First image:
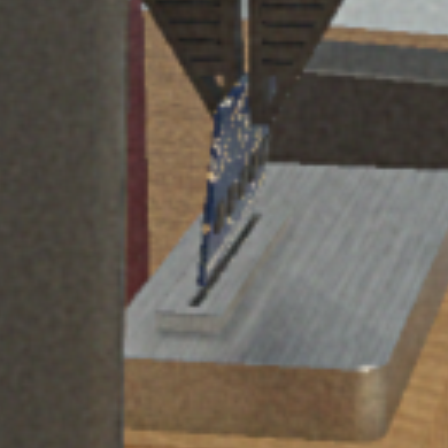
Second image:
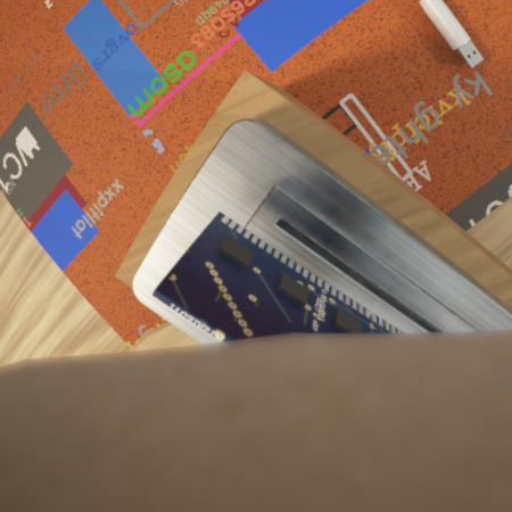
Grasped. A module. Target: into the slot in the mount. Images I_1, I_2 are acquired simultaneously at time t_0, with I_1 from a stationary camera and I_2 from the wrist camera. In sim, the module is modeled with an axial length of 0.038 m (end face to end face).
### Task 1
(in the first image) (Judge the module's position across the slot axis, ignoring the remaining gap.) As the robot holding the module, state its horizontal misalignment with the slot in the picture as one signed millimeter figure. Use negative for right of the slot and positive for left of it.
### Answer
-1 mm
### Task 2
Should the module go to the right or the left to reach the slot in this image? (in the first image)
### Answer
The left
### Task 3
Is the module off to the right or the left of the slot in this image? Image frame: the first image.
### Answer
The right
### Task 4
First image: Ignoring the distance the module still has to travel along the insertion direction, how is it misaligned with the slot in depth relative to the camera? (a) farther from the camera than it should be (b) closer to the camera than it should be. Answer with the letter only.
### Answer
b
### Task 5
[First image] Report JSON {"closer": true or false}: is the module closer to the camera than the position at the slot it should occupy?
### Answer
{"closer": true}
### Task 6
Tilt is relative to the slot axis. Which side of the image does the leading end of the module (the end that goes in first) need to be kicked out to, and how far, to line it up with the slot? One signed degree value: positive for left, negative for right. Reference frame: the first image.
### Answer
-7°
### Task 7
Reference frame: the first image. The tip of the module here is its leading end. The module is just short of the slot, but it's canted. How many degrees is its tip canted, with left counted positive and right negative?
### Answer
+7°
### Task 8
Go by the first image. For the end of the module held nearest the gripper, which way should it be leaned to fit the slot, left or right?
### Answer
left
